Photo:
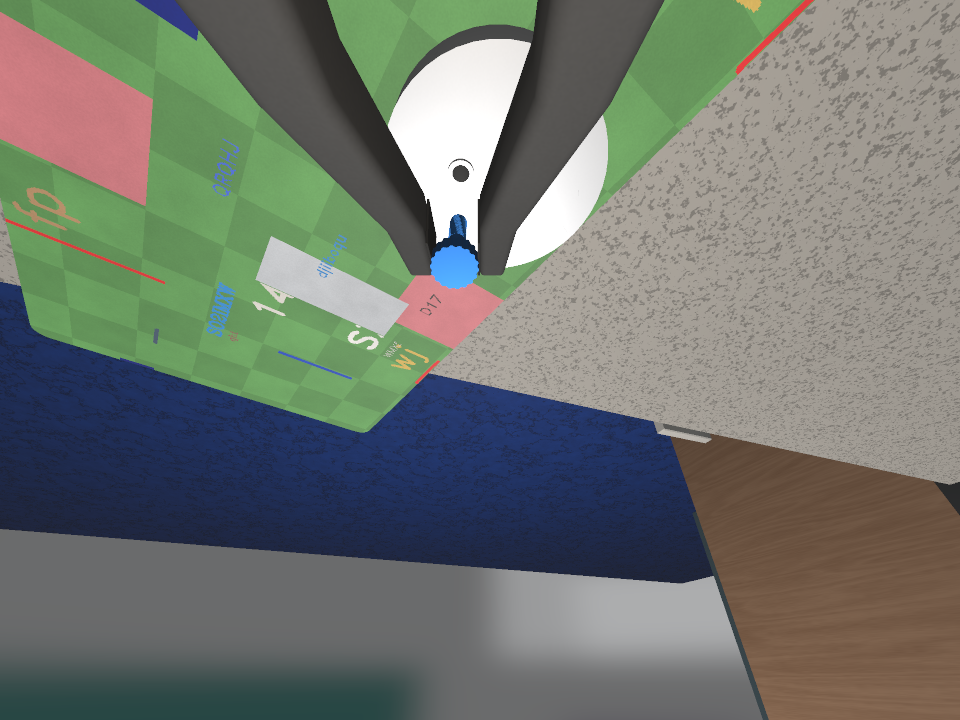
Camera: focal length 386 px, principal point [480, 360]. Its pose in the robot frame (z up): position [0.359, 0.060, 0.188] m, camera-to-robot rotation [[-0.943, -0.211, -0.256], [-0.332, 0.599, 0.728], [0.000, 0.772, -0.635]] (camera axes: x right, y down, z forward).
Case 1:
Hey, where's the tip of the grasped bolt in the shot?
[458, 222]
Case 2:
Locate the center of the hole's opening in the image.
[460, 173]
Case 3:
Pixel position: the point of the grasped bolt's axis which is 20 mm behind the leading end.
[456, 249]
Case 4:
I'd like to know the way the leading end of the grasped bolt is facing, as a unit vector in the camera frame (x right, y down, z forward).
[0.00, -0.69, 0.73]
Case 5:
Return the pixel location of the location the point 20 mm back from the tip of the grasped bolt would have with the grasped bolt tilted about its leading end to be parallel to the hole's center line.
[456, 256]
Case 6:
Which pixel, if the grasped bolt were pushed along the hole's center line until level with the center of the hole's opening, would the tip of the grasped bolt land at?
[462, 169]
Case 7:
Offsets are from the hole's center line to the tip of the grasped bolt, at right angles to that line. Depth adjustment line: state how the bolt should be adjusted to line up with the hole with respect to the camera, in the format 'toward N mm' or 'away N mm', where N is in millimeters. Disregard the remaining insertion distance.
away 2 mm
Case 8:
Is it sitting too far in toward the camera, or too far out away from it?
Too far in toward the camera
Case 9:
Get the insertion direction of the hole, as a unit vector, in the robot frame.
[0.00, 0.00, -1.00]
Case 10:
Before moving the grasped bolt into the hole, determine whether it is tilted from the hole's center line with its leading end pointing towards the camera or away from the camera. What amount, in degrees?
7° away
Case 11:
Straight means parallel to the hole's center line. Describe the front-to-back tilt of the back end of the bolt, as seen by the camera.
Leaning toward the camera
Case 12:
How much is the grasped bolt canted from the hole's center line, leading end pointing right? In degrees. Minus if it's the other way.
+1
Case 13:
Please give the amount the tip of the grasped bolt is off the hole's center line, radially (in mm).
2
